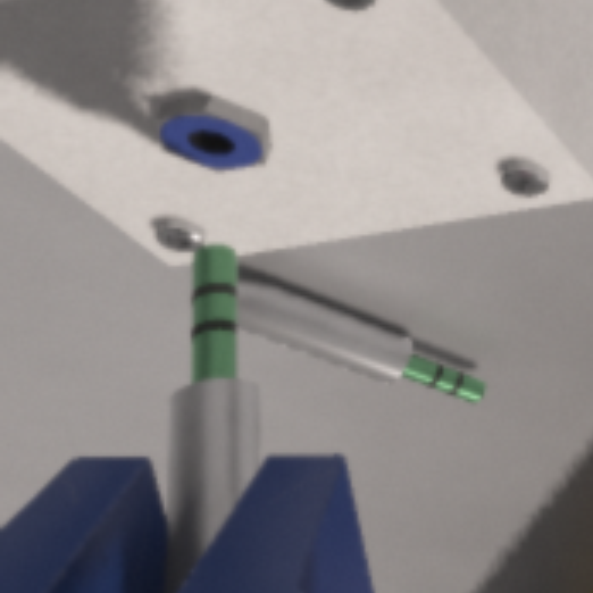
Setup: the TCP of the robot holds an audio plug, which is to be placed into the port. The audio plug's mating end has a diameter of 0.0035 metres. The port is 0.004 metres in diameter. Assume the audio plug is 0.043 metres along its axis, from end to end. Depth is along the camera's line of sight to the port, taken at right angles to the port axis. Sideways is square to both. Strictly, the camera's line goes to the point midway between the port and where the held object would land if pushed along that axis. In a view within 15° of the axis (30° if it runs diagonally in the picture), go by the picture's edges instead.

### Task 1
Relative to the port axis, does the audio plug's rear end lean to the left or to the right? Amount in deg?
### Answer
17° right
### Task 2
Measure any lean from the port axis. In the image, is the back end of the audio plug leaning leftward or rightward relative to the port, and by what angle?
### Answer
Rightward, 17°
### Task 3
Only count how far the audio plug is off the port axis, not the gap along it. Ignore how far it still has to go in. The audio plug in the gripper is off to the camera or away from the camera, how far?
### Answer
Away from the camera, 6.4 mm.
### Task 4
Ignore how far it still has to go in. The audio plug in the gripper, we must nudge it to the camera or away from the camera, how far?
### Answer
To the camera, 6.4 mm.
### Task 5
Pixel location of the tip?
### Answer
(214, 249)
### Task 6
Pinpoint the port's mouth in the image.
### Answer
(211, 142)
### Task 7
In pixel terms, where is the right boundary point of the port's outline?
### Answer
(235, 148)
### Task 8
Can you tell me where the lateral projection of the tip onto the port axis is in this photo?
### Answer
(185, 205)
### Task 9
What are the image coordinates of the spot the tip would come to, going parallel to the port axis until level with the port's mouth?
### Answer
(238, 187)
